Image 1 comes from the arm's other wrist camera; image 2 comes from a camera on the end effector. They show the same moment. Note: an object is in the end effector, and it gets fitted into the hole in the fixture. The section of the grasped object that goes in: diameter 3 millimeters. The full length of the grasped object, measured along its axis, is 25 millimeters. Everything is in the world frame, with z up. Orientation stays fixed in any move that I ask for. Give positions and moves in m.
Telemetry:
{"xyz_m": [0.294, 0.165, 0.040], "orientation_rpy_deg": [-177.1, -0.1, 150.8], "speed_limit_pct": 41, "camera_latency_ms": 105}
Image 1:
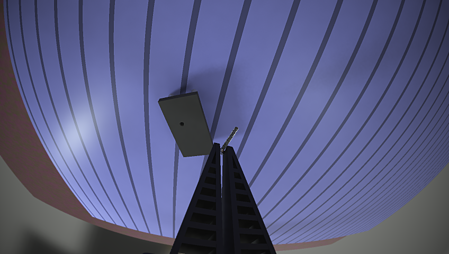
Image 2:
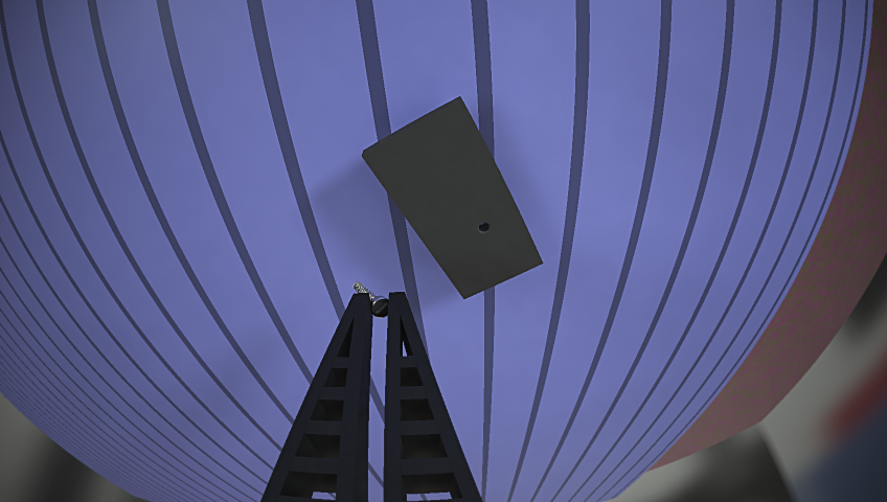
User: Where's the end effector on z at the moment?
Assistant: 0.040 m
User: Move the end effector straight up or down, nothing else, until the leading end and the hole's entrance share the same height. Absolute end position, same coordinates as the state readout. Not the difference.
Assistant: [0.294, 0.165, 0.033]
